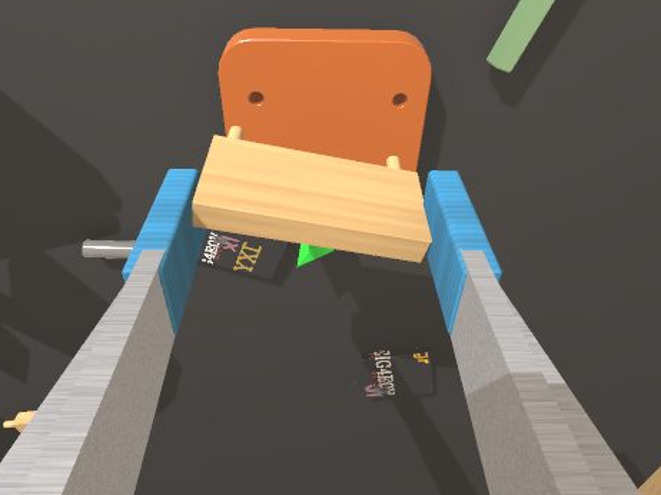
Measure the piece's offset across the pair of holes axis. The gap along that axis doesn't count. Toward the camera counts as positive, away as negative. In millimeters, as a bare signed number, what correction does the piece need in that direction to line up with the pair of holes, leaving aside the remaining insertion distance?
3.9
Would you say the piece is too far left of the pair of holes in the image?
Yes
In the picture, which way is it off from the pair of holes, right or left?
left
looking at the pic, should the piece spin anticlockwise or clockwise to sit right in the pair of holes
anticlockwise
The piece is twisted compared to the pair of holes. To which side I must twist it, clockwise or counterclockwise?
Counterclockwise
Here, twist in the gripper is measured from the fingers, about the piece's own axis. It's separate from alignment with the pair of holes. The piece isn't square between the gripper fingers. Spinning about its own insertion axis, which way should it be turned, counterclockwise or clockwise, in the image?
counterclockwise
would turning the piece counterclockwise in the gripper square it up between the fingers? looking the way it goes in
yes
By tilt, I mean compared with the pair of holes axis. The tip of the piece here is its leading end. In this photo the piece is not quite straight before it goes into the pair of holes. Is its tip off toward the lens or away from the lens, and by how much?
Toward the lens, 3°
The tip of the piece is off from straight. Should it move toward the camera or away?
away
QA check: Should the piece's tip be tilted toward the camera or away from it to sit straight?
The tip should be tilted 3° away from the camera.
